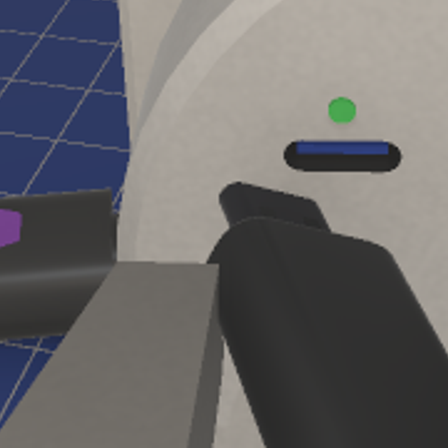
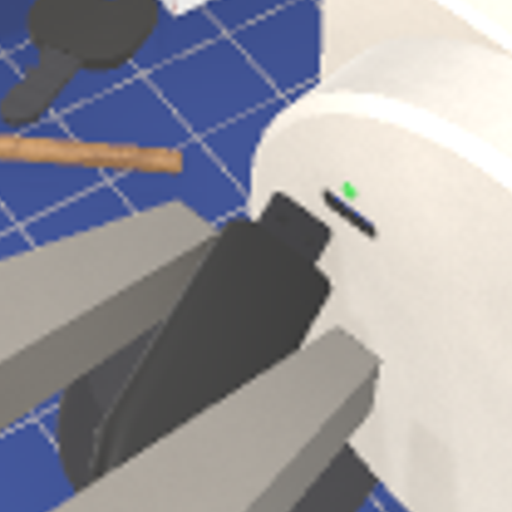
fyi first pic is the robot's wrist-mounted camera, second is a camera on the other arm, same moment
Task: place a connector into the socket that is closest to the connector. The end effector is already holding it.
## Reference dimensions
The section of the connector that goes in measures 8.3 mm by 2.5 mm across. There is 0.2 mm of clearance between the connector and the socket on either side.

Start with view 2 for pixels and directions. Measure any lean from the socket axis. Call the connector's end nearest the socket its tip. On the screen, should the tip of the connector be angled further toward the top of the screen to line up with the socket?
No
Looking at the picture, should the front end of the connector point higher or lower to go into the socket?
lower
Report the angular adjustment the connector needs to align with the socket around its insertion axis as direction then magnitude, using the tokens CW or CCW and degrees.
CCW 29
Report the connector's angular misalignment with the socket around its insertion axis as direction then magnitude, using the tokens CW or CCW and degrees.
CW 29
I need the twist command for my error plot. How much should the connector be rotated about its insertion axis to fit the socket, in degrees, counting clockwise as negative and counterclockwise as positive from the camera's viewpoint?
29°
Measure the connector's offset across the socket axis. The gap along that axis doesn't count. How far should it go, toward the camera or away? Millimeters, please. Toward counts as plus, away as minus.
+5.1 mm
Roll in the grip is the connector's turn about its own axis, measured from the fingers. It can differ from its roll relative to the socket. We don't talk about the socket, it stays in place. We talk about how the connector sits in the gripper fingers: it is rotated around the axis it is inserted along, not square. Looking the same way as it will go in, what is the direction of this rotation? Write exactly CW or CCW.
CW
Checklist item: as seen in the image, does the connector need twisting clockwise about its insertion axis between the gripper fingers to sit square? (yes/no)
No
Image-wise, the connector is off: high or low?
High
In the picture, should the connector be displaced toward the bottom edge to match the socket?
Yes
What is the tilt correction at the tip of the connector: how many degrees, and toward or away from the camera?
10° toward the camera
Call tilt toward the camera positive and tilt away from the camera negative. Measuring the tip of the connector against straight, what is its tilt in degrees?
-10°
